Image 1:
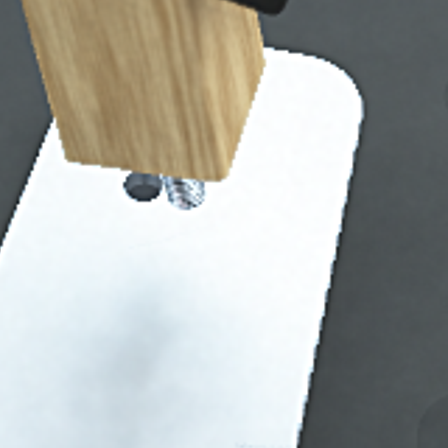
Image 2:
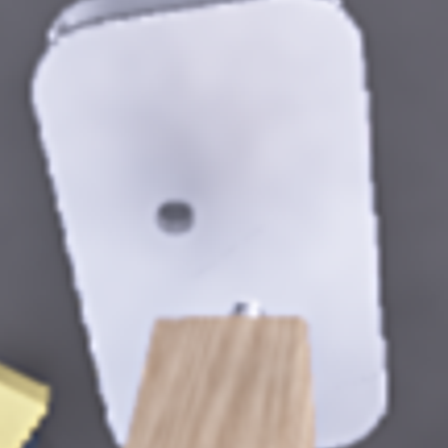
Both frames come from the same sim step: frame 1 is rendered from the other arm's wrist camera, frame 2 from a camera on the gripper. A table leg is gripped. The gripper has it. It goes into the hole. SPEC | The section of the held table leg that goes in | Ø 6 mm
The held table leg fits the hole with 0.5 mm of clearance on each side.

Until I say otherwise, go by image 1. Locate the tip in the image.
[187, 195]

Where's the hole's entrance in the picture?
[143, 185]

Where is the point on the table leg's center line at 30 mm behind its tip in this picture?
[151, 43]

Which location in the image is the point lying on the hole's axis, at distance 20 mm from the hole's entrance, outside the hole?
[138, 112]

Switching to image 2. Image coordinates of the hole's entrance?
[175, 218]

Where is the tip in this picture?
[248, 314]

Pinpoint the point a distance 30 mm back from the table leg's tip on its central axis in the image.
[225, 430]

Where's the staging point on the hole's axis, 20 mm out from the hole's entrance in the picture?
[175, 277]

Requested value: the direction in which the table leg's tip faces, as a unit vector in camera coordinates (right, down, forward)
[0.21, -0.43, 0.88]

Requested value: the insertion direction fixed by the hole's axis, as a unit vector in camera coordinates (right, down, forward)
[0.03, -0.46, 0.89]

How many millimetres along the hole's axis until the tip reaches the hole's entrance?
17 mm

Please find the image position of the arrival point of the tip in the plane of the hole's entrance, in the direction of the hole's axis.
[242, 262]

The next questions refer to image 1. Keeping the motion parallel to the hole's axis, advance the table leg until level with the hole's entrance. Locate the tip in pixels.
[186, 250]

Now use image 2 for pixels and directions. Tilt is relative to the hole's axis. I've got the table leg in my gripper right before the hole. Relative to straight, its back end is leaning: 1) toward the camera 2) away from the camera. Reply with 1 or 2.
1

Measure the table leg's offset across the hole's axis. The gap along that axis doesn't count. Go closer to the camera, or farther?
Closer.

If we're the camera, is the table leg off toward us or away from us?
away from us

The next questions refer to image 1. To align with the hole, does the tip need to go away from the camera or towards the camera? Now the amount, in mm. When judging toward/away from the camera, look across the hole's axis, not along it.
away, 13 mm

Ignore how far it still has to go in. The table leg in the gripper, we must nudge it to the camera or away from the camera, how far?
Away from the camera, 13 mm.
